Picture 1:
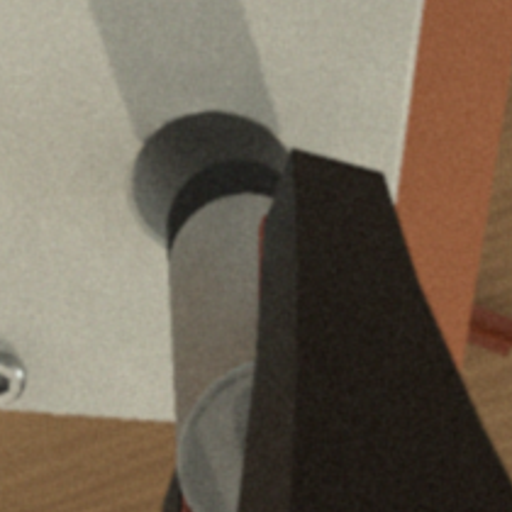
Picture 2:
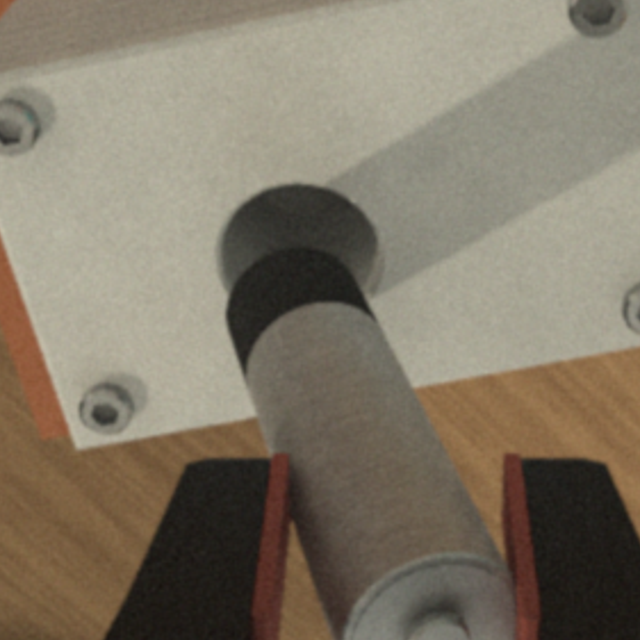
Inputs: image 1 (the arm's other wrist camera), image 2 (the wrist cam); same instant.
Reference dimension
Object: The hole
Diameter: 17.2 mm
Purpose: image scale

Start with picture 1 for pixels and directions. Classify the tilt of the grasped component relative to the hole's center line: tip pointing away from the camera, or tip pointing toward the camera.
away
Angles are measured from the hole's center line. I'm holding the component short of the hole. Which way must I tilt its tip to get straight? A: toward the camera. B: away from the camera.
A
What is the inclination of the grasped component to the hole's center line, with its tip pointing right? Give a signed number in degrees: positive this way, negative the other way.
-4
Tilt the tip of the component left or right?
Right
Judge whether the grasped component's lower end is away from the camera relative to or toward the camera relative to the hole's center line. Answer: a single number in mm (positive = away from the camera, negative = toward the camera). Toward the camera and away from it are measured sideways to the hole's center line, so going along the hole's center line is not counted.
1.2
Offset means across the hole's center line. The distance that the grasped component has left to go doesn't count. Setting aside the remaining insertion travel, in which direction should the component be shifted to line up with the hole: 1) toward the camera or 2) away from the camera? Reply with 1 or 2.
1
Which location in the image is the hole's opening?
[213, 187]
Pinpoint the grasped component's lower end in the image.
[237, 227]
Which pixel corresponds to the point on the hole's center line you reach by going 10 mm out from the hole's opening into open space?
[210, 242]
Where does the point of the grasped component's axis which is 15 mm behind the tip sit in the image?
[247, 279]
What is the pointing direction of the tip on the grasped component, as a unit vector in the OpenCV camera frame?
[-0.08, -0.11, 0.99]
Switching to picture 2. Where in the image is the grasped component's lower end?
[292, 306]
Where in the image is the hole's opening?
[300, 258]
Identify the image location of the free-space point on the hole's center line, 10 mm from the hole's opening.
[293, 305]
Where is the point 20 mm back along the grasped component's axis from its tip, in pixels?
[337, 411]
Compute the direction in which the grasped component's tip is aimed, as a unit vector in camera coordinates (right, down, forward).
[-0.28, -0.35, 0.90]
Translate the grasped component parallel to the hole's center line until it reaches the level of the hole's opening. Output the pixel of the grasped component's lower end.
[295, 281]
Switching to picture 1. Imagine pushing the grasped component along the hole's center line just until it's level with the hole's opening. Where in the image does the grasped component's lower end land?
[238, 198]
